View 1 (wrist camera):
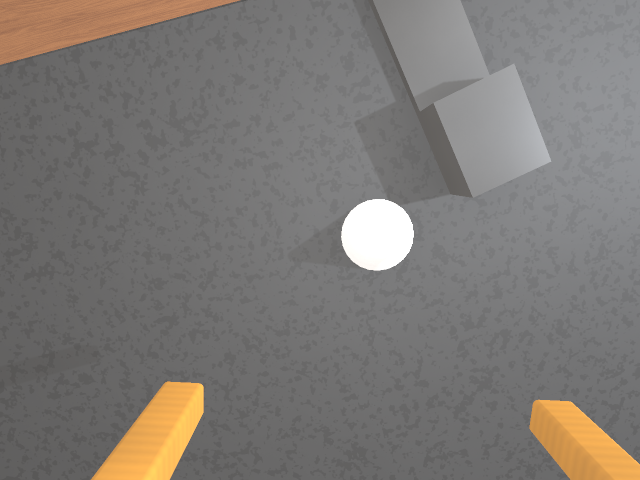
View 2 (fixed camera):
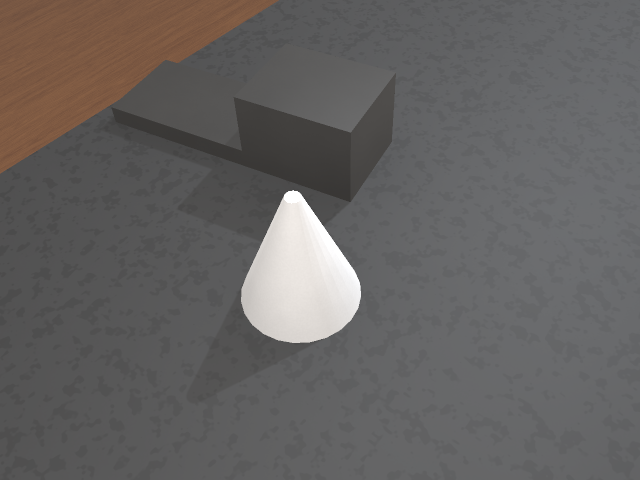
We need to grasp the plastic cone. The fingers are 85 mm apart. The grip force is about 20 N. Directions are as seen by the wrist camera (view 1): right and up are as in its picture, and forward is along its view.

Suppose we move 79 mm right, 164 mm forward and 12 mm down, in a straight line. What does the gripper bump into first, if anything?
Nothing

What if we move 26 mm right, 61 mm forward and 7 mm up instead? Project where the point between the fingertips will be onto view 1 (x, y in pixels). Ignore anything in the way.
[412, 329]
